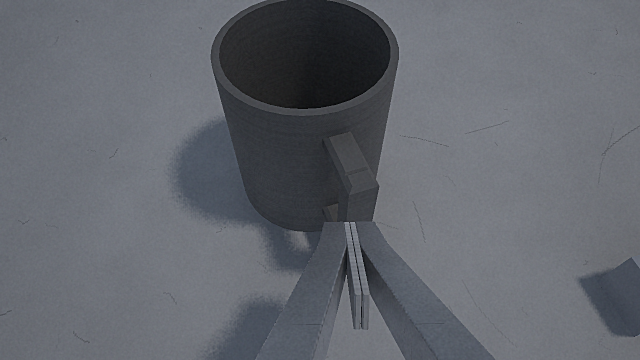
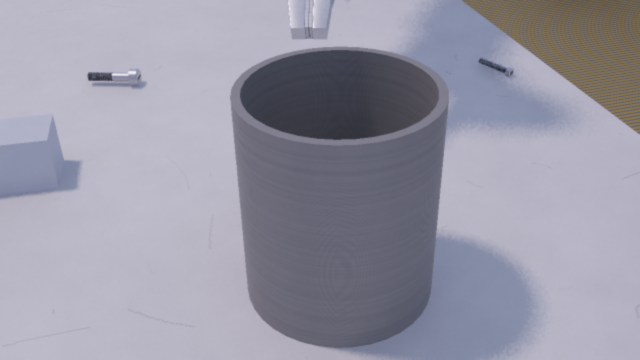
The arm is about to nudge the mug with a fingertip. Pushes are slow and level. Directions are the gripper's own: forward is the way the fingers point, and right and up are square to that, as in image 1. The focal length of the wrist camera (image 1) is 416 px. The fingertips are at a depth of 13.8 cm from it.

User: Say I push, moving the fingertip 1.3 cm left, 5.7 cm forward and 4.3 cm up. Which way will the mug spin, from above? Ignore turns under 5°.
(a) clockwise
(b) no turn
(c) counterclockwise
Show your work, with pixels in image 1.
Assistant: The push goes from (349, 235) to (310, 87).
In image 1, it goes mostly up.
The center of mass is at (311, 138). Projected to the push's height, it's at (310, 78).
The push's line passes through the center of mass.
Pushing up, through the center of mass, slides it with almost no turn.
Answer: b

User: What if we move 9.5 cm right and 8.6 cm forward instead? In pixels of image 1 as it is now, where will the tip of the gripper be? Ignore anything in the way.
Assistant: (517, 163)

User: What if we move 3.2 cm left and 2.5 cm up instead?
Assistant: (248, 164)

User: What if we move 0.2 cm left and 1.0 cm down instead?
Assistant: (344, 261)
